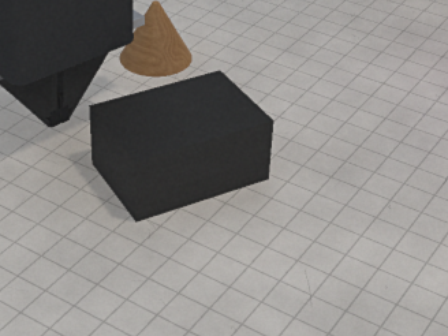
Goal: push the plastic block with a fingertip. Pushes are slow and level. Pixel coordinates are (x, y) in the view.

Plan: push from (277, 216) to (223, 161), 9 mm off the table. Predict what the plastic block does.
It slides, and turns counterclockwise by about 10° (seen from above).
